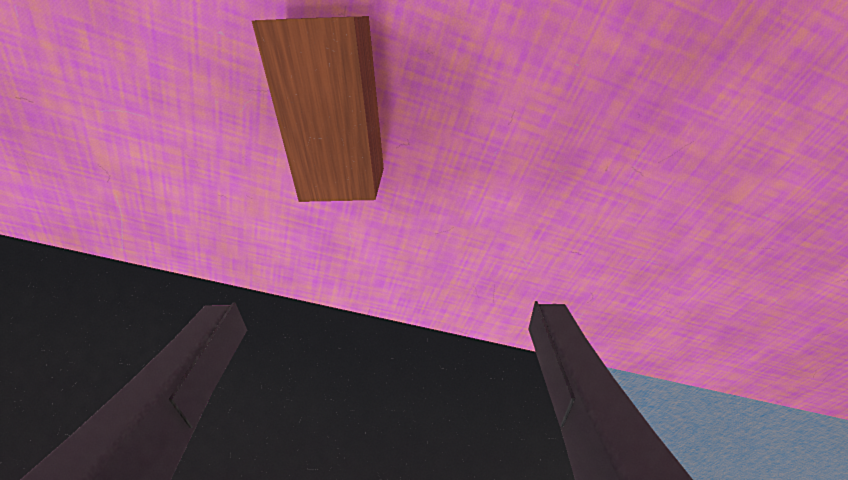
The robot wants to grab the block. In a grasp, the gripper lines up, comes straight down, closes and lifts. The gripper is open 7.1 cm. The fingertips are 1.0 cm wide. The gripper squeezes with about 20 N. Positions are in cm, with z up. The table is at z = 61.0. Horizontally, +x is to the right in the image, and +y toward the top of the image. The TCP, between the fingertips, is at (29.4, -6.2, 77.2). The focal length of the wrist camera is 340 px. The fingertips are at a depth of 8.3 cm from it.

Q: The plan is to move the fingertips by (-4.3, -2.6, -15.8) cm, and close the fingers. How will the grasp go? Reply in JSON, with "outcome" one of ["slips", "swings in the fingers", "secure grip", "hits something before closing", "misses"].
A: {"outcome": "secure grip"}

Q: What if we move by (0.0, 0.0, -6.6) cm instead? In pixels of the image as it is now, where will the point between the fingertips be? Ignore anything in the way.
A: (401, 195)

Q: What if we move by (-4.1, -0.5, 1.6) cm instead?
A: (187, 385)
